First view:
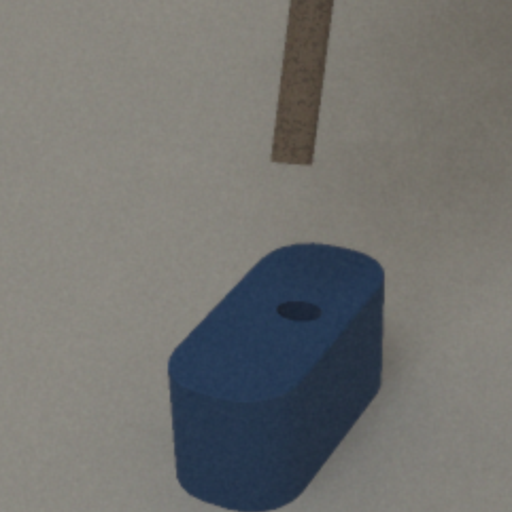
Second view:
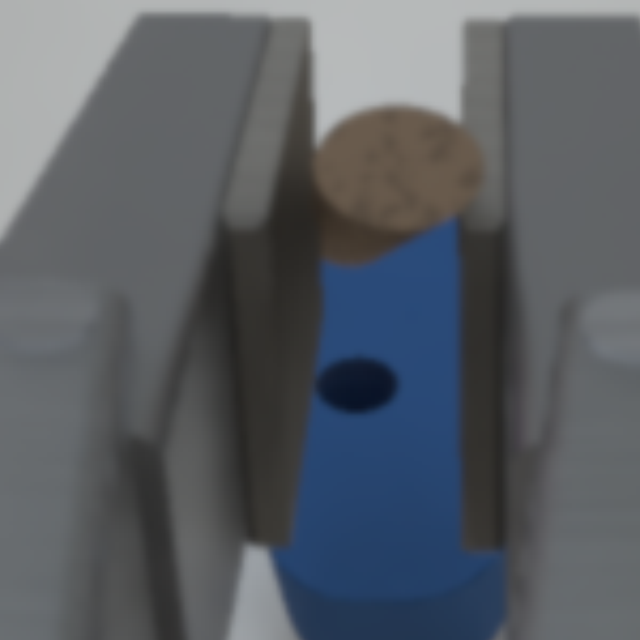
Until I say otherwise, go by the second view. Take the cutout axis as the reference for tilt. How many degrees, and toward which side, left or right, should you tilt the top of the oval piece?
1.6 degrees, left

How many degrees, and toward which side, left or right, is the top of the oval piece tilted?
1.6 degrees, right

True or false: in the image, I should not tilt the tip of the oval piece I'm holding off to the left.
True

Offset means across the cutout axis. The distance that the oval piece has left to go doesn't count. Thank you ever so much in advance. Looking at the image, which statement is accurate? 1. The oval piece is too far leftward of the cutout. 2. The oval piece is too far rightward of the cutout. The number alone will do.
2

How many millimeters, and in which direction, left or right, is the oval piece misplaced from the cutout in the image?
1 mm, right

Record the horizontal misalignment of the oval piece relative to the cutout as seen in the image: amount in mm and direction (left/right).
1 mm right

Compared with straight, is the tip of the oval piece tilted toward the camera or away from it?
The tip is tilted 29.0° away from the camera.

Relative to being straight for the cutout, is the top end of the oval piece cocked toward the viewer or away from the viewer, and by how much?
Toward the viewer, 29.0°

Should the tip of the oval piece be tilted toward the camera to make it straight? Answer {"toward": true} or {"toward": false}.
{"toward": true}
